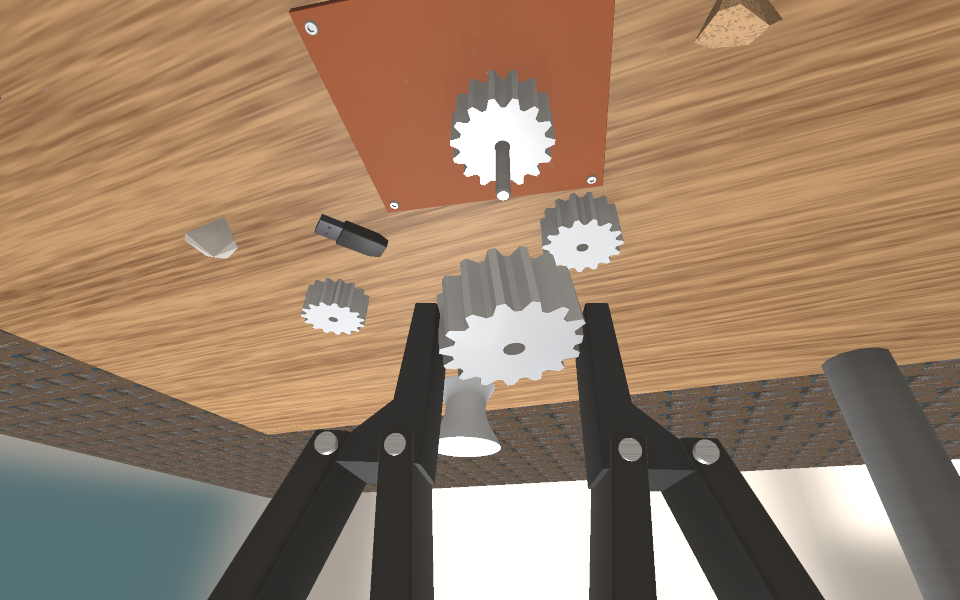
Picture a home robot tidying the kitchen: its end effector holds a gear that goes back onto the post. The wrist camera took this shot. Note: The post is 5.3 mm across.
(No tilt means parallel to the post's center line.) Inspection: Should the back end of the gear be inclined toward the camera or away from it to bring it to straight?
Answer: The back end should be inclined 5° away from the camera.
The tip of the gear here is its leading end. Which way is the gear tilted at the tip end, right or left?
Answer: Left
